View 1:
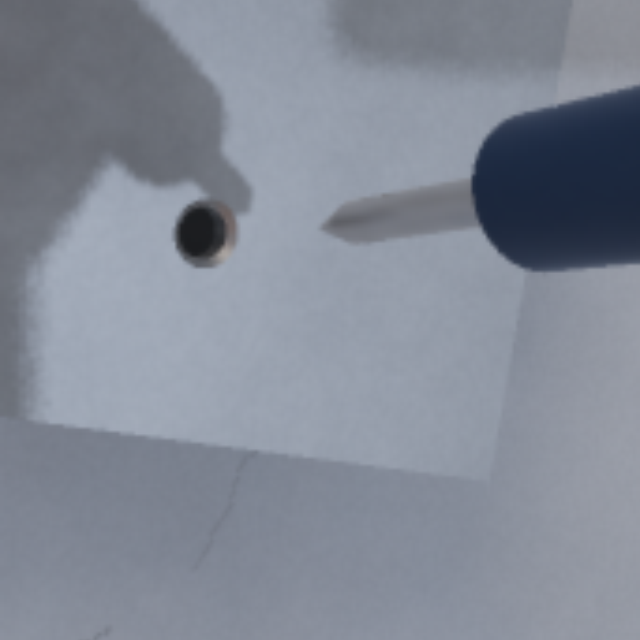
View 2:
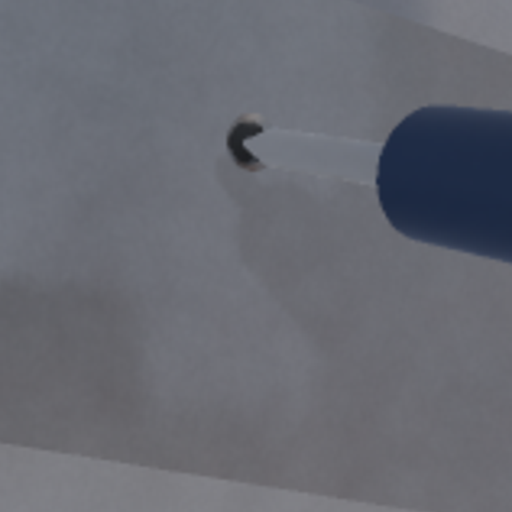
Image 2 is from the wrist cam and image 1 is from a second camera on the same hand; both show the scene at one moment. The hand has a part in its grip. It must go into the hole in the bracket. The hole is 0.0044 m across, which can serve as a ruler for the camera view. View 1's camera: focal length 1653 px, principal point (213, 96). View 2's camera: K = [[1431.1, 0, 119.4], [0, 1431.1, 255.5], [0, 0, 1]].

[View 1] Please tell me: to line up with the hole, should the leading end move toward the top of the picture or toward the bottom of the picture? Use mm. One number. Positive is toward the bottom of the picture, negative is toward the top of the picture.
2.0

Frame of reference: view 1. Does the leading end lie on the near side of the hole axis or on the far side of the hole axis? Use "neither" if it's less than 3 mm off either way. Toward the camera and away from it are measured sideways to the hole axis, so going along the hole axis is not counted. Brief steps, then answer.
View 1: leading end at (322, 227), hole at (206, 233)
View 2: leading end at (244, 143), hole at (252, 142)
Let g be the gap along the axis, d the offset away from view 1's camera, and s the offset downward in view 1
s ≈ -2.0 mm
In view 1 it looks 9.0 mm out along the axis: 0.42 g + 0.91 d + 0.02 s = 9.0
In view 2 it looks -0.7 mm out along the axis: 0.51 g - 0.81 d + 0.29 s = -0.7
Solving: g = 9.0 mm, d = 5.8 mm
Final answer: Far side

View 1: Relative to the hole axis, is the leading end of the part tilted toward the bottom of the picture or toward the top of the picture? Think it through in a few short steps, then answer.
Leading end at (322, 227)
30 mm back along its center line: (551, 189)
If it were straight, that would be at (552, 262)
The difference has a component of 71.1 px toward the top of the picture
At about 15.86 px/mm, that's 71.1 / 15.86 = 4.5 mm
Its back end leans asin(4.5 / 30) = 9° that way, so its leading end points toward the bottom of the picture
Final answer: Down
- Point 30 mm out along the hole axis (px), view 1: (395, 267)
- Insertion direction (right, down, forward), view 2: [-0.42, 0.00, 0.91]
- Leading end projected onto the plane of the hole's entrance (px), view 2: (199, 149)
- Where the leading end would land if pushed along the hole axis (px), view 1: (271, 220)
